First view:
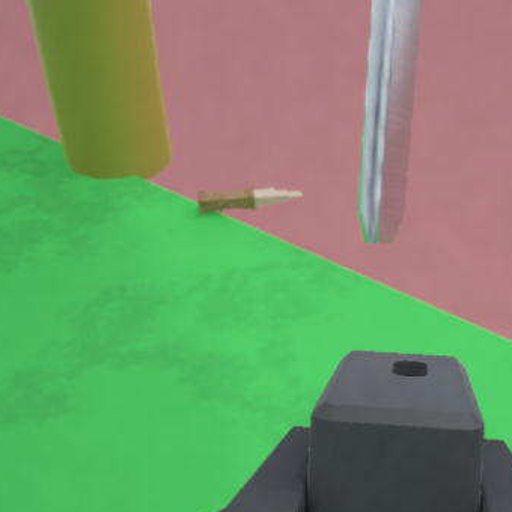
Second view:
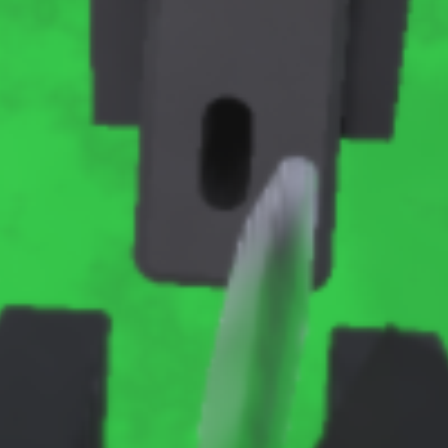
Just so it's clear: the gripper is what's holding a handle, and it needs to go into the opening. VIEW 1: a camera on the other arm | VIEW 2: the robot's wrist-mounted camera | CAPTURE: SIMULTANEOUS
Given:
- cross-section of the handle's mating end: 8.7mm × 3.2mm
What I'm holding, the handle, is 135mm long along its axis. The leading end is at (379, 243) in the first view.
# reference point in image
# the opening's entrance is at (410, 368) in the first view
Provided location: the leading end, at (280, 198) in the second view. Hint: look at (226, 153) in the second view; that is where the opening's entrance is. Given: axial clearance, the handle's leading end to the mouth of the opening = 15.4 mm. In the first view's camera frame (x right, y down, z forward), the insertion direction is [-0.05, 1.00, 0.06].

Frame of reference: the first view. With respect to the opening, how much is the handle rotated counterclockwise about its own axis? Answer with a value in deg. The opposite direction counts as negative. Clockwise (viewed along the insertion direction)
-27
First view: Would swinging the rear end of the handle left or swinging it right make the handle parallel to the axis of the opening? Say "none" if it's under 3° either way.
none
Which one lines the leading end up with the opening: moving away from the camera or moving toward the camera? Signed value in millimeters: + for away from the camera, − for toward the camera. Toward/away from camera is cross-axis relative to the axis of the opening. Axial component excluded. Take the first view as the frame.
0
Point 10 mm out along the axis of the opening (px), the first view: (414, 288)
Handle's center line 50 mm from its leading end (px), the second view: (254, 365)
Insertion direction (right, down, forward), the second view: [0.05, -0.04, 1.00]
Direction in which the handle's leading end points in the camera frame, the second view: [0.07, -0.01, 1.00]
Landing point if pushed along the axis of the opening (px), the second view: (281, 159)
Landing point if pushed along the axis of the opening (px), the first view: (372, 365)
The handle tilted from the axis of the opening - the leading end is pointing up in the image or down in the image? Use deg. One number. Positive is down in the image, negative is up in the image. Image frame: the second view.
2
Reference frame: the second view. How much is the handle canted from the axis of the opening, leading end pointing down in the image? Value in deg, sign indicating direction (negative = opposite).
2
